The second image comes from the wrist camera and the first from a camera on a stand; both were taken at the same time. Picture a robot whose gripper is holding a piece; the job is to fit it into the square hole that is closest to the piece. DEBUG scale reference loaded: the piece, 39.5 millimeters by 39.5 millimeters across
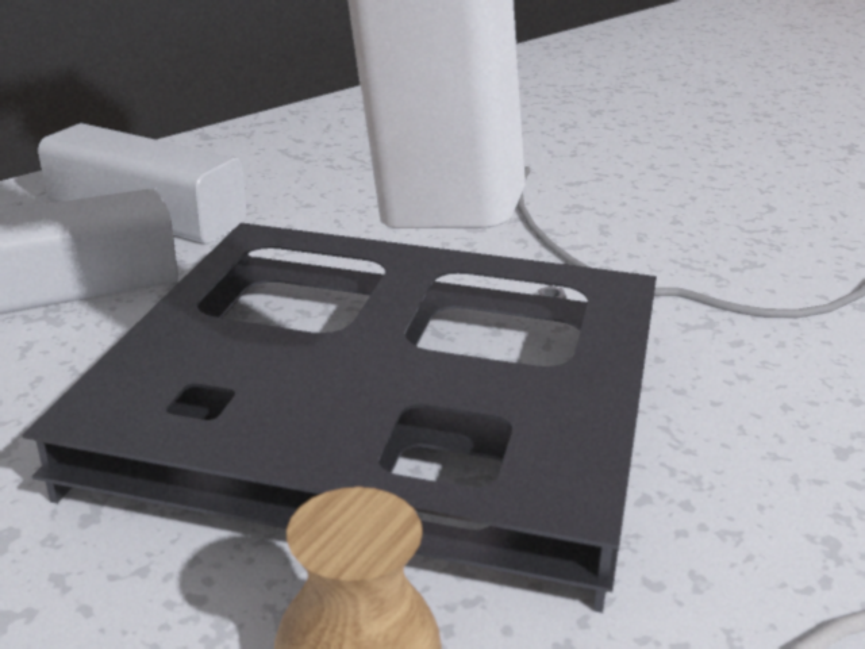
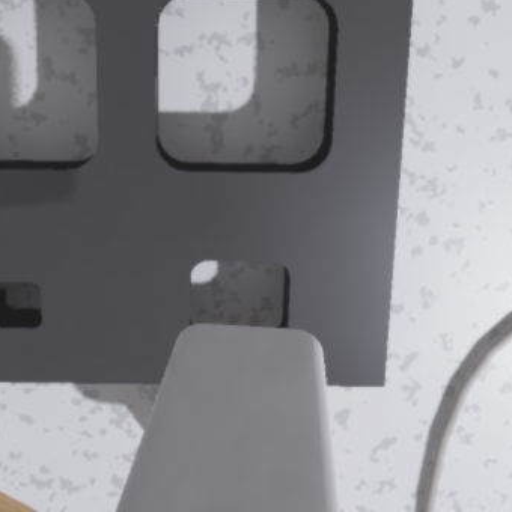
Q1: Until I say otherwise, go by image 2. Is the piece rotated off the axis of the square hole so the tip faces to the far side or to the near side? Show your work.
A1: Tip at (247, 392)
30 mm back along its center line: (240, 465)
If it were straight, that would be at (257, 467)
The difference has a component of 3.2 px to the near side
At about 3.91 px/mm, that's 3.2 / 3.91 = 0.8 mm
Its tail end leans asin(0.8 / 30) = 2° that way, so its tip points to the far side
=> Far side

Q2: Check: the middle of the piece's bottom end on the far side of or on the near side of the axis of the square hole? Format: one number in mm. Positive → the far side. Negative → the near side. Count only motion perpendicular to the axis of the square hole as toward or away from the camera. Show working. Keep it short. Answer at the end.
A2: Image 2: tip at (247, 392), square hole at (239, 308)
Image 1: tip at (454, 203), square hole at (447, 443)
Let g be the gap along the axis, d the offset away from image 2's camera, and s the offset to the right in image 2
s ≈ -0.9 mm
In image 2 it looks 22.4 mm out along the axis: 0.43 g + 0.9 d = 22.4
In image 1 it looks 72.5 mm out along the axis: 0.8 g - 0.6 d - 0.05 s = 72.5
Solving: g = 80.4 mm, d = -13.5 mm
=> -13.5

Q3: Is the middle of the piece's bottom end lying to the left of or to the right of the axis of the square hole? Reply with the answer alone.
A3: Left

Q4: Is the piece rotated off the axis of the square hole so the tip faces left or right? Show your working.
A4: Tip at (247, 392)
30 mm back along its center line: (240, 465)
If it were straight, that would be at (257, 467)
The difference has a component of 16.9 px left
At about 4.41 px/mm, that's 16.9 / 4.41 = 3.8 mm
Its tail end leans asin(3.8 / 30) = 7° that way, so its tip points right
=> Right
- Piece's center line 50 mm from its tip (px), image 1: (437, 37)
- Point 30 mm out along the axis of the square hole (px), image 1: (449, 368)
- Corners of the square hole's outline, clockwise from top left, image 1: (406, 401), (516, 419), (493, 491), (372, 469)
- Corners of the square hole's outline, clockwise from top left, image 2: (190, 260), (291, 261), (287, 354), (189, 353)
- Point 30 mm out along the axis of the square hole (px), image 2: (244, 344)
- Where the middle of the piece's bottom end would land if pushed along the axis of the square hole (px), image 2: (233, 277)
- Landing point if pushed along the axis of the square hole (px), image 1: (448, 419)

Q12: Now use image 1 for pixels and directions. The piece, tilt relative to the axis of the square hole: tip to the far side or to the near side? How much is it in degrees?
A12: Near side, 2°

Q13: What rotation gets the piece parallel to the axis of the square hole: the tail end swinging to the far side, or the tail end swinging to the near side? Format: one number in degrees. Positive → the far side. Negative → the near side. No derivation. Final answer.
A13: -2
